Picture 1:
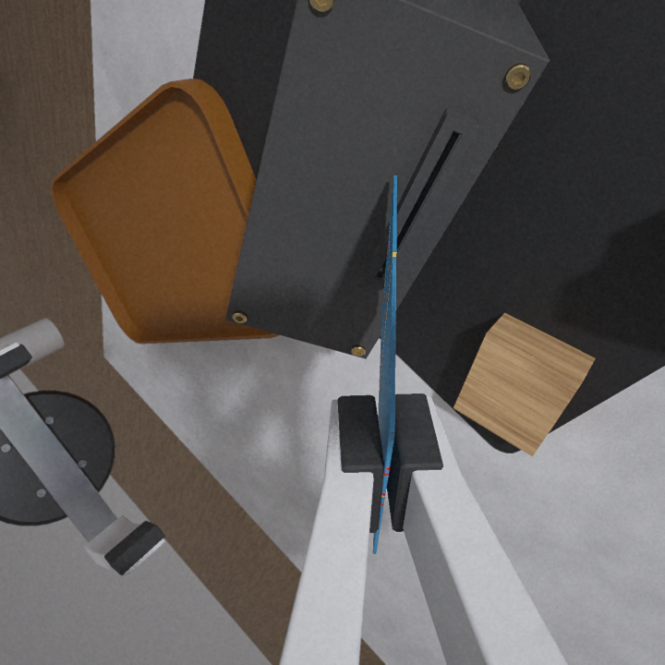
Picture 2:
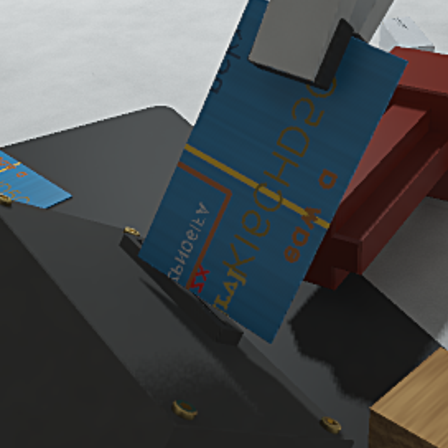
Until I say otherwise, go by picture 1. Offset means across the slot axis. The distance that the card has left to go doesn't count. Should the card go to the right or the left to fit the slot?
It should go to the right.
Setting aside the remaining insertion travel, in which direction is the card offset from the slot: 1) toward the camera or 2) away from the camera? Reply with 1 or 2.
2
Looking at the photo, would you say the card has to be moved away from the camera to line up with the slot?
No
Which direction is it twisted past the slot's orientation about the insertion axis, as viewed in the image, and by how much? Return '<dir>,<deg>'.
counterclockwise,19
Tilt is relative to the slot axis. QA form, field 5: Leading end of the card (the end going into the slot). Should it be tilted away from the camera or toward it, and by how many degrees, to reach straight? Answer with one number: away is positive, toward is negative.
-2°
